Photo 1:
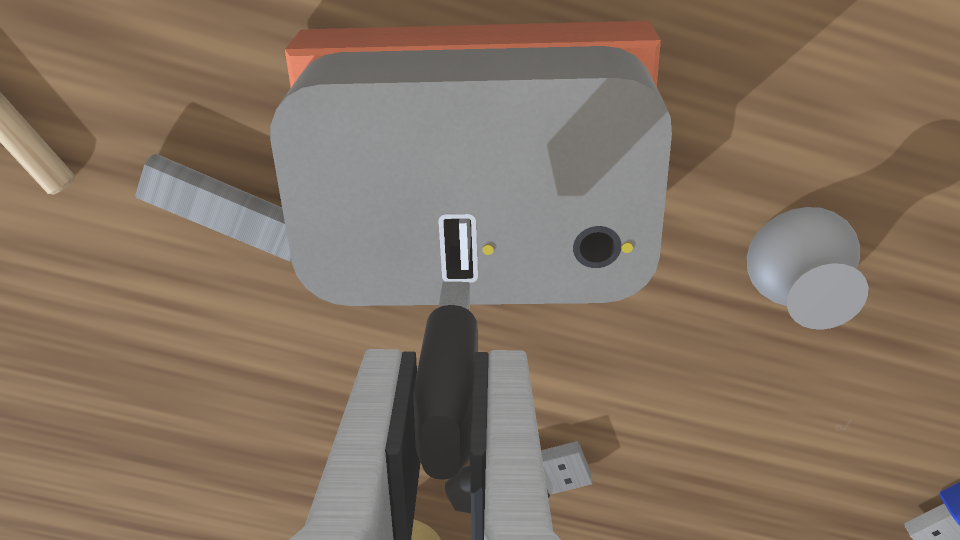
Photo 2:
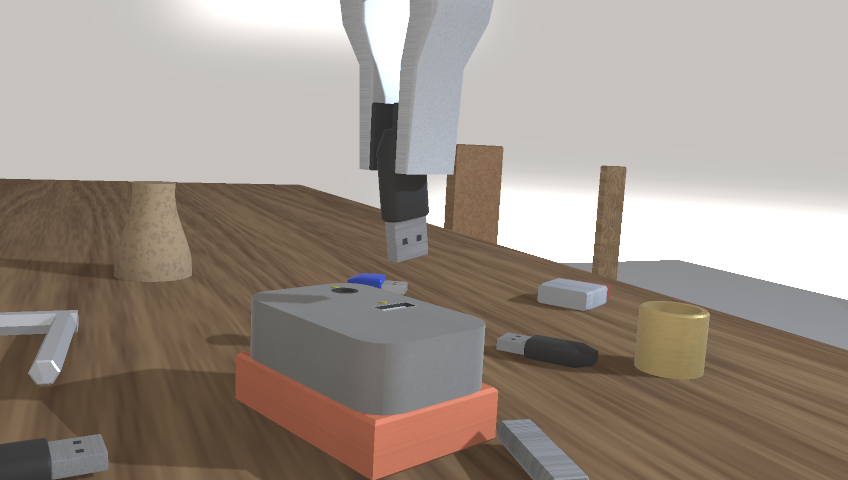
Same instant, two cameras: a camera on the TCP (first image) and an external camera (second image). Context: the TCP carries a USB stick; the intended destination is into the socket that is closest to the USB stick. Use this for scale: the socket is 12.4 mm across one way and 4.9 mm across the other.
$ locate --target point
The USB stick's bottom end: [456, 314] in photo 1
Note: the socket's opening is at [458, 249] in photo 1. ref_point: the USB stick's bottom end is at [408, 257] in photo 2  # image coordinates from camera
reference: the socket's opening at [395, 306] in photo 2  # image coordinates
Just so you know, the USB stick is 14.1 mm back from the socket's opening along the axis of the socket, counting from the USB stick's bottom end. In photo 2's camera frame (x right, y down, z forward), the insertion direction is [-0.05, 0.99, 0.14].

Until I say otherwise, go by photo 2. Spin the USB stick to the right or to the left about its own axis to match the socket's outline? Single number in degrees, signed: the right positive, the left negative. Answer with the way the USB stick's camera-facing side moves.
1

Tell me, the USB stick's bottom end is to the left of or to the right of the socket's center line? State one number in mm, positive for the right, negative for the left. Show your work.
Tip at [408, 257], socket at [395, 306]
Gap along the axis ≈ 14.1 mm
Pushed straight in, it lands at [406, 304]
Its miss has a component of 10.8 px to the right
Scale that way ≈ 3.42 px/mm
Offset = 10.8 / 3.42 = 3.2 mm
Answer: 3.2

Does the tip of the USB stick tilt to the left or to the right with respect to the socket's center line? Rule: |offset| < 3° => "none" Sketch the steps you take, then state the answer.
Tip at [408, 257]
20 mm back along its center line: [403, 190]
If it were straight, that would be at [411, 189]
The difference has a component of 7.9 px to the left
At about 3.48 px/mm, that's 7.9 / 3.48 = 2.3 mm
Its tail end leans asin(2.3 / 20) = 7° that way, so its tip points to the right
Answer: Right
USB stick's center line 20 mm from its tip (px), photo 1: [449, 375]
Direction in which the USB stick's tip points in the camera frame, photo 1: [0.03, -0.38, 0.92]
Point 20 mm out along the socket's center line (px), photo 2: [398, 238]
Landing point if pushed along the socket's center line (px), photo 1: [460, 270]
